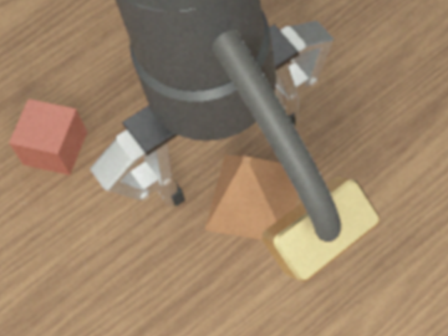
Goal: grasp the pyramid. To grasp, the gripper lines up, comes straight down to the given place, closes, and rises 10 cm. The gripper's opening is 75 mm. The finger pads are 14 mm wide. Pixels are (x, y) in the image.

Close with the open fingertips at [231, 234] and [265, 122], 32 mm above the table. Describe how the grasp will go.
It's held firmly, and lifts cleanly.
